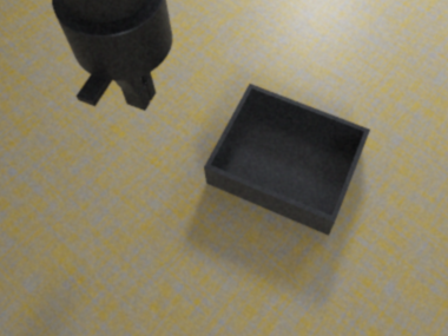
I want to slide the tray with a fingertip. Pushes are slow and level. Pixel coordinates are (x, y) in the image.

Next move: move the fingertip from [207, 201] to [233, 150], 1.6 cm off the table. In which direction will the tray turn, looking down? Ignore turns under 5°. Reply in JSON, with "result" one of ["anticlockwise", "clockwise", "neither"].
{"result": "clockwise"}
